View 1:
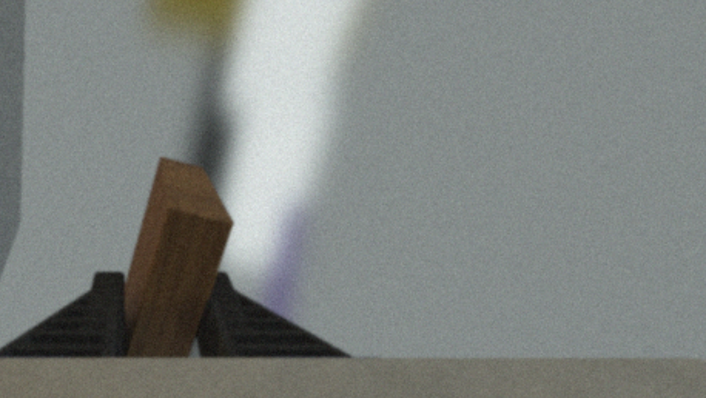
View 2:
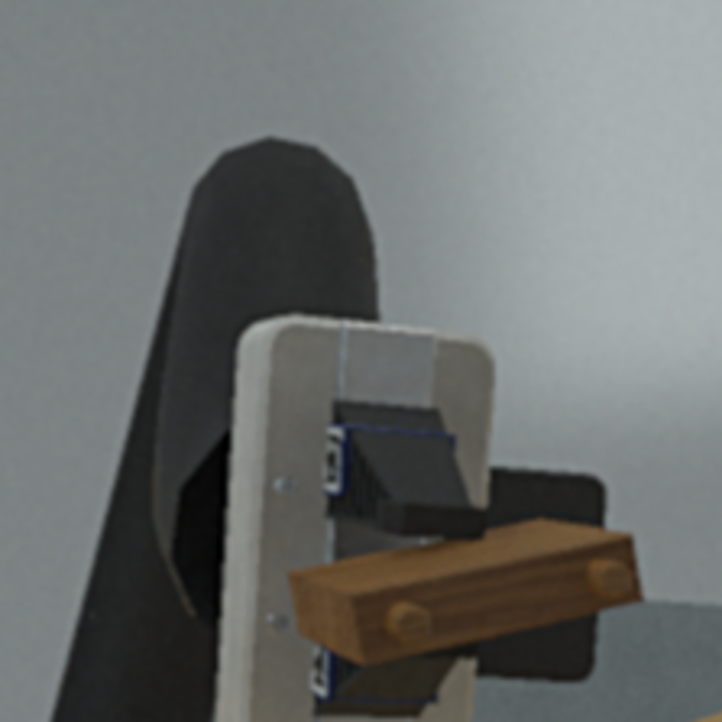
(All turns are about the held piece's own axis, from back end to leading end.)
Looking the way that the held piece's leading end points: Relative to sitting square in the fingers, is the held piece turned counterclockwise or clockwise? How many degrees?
Clockwise, 15°
